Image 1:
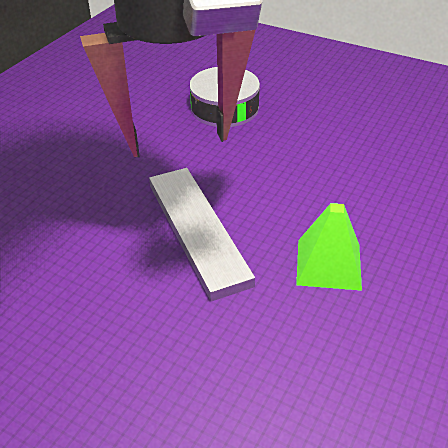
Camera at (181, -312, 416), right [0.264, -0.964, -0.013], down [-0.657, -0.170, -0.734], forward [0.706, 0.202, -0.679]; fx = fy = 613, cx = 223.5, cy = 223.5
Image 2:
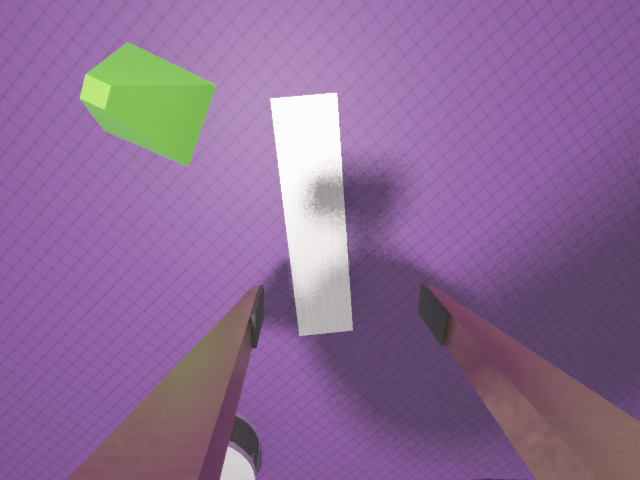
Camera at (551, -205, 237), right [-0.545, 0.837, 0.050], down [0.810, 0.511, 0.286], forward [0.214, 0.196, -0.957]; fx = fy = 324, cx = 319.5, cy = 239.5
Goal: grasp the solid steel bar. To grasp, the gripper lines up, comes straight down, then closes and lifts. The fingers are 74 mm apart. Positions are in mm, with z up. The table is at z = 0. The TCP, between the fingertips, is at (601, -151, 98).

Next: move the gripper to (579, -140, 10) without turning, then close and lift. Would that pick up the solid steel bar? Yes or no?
No

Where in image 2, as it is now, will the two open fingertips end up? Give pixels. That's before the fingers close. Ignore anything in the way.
(307, 227) and (408, 227)

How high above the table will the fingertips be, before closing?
10 mm
